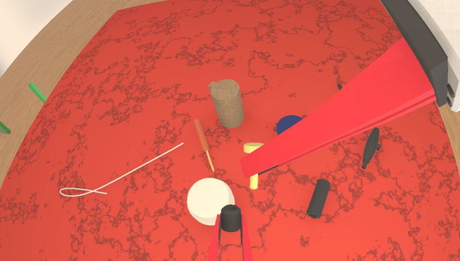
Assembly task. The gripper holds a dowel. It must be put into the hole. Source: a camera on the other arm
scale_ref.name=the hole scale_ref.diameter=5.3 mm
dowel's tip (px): (253, 188)
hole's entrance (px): (232, 208)
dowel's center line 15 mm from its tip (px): (254, 166)
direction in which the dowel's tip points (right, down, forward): [0.01, 0.99, 0.13]
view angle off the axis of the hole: 63.1 degrees
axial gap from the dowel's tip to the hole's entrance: 23 mm
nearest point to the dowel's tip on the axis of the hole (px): (232, 179)
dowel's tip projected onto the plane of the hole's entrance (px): (252, 218)
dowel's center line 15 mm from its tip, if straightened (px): (254, 166)

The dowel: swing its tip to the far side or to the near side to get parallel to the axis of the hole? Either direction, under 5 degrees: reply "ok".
ok

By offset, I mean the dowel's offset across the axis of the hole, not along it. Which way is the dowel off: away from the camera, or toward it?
toward

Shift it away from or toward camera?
Away

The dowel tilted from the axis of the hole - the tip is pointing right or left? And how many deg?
1.3 degrees right

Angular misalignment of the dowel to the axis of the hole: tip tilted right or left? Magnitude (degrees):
1.3 degrees right
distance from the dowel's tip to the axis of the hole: 21 mm
